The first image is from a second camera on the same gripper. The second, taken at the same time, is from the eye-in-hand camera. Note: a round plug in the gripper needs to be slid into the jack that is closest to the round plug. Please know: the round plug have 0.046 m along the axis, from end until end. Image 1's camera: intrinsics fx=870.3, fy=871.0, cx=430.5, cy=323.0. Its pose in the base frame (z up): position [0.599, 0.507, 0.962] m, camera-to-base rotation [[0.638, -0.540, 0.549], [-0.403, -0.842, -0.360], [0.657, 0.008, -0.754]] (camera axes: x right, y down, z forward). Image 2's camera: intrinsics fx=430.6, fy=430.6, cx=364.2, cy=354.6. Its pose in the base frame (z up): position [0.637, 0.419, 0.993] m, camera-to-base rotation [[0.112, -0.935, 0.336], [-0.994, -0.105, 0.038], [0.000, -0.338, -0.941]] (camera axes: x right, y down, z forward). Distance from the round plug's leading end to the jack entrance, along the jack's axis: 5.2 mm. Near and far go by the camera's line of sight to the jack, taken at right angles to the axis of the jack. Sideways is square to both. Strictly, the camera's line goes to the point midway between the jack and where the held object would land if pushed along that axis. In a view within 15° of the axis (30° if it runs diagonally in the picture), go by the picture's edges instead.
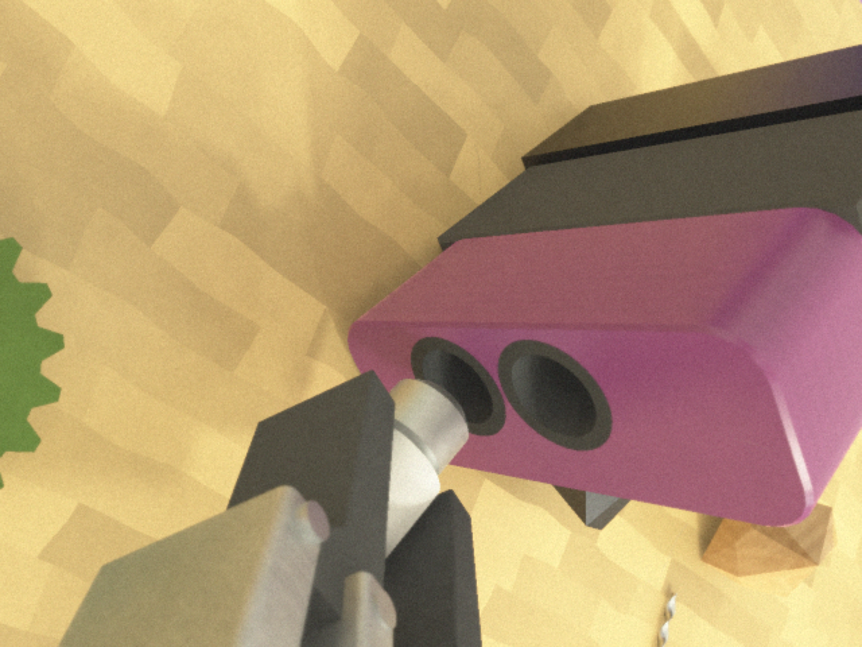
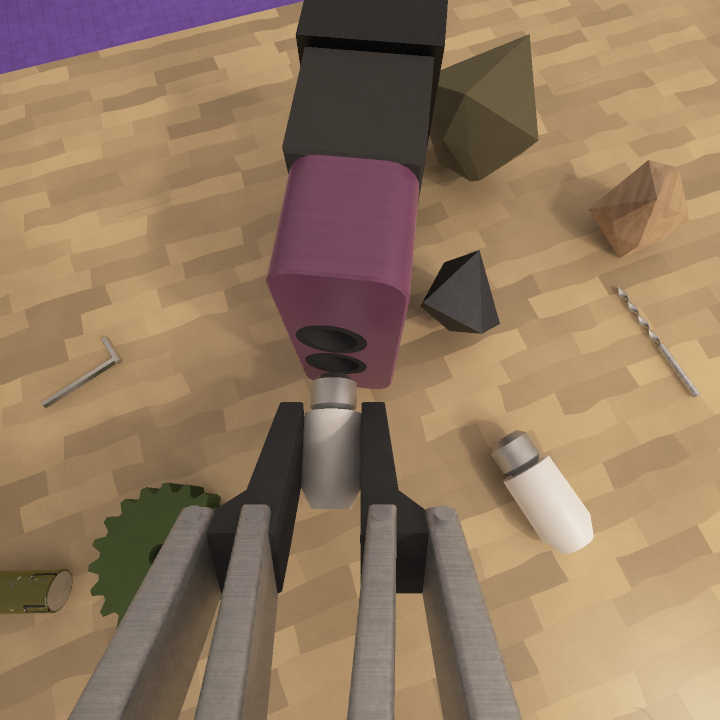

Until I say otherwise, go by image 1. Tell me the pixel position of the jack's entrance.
[456, 387]
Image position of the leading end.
[439, 403]
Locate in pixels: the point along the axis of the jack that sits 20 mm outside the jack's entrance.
[386, 453]
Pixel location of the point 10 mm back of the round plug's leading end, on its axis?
[407, 441]
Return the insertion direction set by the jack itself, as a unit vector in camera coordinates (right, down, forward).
[0.64, -0.54, 0.55]
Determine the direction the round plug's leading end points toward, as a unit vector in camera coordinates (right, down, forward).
[0.59, -0.63, 0.50]
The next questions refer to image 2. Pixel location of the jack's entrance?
[336, 363]
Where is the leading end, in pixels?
[334, 377]
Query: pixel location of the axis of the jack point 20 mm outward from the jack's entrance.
[328, 416]
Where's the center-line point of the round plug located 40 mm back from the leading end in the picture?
[331, 491]
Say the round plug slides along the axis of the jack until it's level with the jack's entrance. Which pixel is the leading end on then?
[336, 363]
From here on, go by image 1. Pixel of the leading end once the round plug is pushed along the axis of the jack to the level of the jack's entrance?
[456, 387]
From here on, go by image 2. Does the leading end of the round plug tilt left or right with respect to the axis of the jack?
Left
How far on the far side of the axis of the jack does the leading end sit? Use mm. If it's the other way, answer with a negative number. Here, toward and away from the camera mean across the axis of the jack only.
0.0
